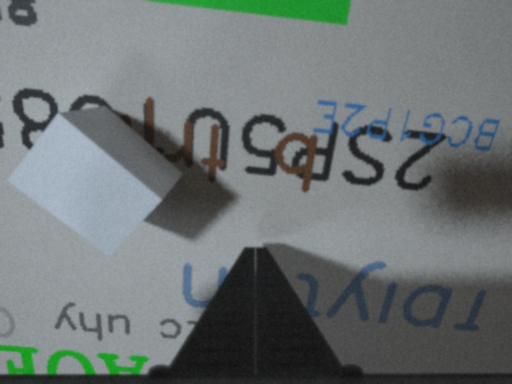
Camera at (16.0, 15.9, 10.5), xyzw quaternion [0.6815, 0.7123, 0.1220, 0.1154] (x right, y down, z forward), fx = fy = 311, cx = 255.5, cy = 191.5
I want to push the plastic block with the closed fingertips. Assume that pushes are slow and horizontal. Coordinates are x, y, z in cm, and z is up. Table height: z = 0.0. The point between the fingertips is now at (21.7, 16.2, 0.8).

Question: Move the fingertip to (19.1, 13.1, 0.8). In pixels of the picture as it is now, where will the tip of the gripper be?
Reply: (165, 179)

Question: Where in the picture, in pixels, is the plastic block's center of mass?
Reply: (107, 176)

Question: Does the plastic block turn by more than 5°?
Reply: Yes

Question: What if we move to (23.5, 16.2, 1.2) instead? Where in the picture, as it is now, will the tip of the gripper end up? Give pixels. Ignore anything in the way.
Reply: (253, 304)
